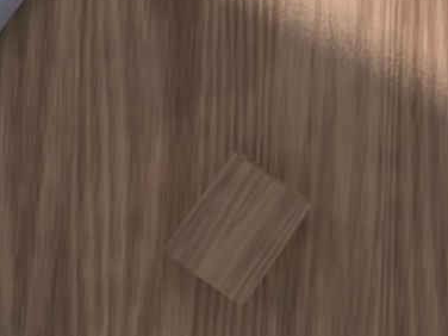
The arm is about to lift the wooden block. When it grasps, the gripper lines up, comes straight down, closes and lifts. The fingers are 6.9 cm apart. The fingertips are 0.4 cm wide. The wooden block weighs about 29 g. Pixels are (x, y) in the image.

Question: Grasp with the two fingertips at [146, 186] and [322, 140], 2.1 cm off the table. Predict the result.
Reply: It slips out as the fingers close.
